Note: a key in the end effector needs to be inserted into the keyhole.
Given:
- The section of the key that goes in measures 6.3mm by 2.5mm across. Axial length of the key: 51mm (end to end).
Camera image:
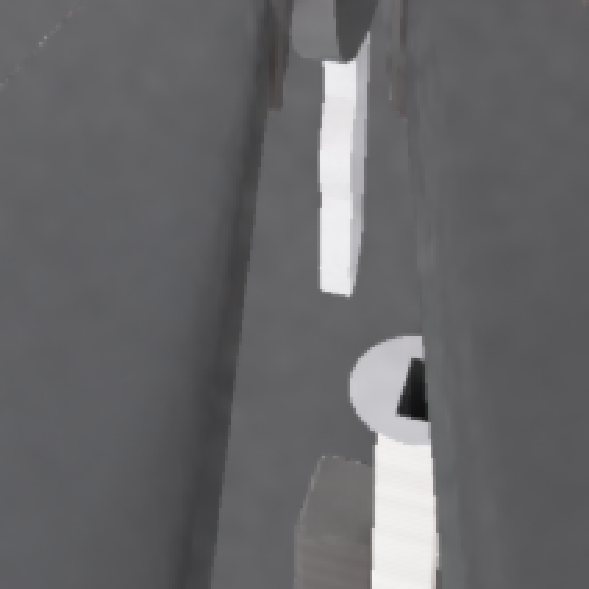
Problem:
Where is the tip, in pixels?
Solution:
[338, 285]
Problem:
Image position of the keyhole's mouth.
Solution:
[420, 389]
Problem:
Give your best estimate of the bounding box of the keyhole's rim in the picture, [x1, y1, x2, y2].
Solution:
[394, 357, 444, 423]
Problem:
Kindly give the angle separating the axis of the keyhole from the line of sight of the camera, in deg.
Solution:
43
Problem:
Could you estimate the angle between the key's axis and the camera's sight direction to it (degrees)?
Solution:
49
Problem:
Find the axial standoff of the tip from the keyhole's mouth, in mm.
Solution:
9.8
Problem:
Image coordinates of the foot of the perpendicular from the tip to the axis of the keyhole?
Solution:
[424, 305]
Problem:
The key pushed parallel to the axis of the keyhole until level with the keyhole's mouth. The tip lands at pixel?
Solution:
[336, 369]
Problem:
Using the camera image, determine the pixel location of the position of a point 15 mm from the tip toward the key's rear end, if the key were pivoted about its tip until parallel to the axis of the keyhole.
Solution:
[341, 148]
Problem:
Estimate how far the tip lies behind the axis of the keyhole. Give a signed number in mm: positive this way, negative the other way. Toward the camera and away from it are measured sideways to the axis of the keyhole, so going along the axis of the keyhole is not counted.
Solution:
+1.7
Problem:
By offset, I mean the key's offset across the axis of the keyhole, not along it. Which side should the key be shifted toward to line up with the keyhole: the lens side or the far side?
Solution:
the lens side
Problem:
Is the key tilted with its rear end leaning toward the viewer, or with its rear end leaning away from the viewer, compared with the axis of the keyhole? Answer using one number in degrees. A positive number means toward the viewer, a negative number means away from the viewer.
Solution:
-3
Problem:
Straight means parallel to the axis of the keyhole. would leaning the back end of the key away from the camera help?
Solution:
no
